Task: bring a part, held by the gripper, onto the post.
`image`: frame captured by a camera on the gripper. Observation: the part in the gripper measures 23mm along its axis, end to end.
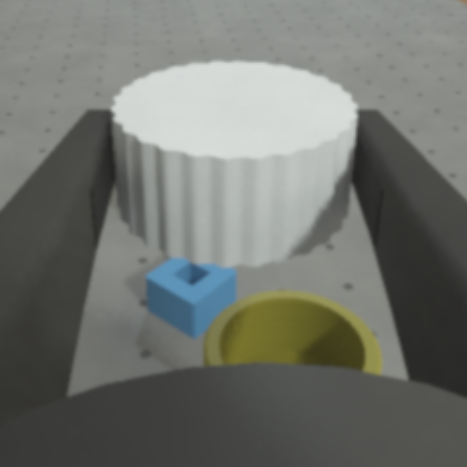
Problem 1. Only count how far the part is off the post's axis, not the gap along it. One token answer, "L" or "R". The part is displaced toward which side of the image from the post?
L
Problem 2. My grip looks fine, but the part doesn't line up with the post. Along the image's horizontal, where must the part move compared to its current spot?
To the right of it.
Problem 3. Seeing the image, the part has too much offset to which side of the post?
The left
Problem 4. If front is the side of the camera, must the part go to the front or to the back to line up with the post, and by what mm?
To the back, 2 mm.
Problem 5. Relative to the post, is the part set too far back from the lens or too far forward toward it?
Too far forward toward the lens, 2 mm.
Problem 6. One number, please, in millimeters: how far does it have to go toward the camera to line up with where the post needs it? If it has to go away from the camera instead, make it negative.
-2 mm
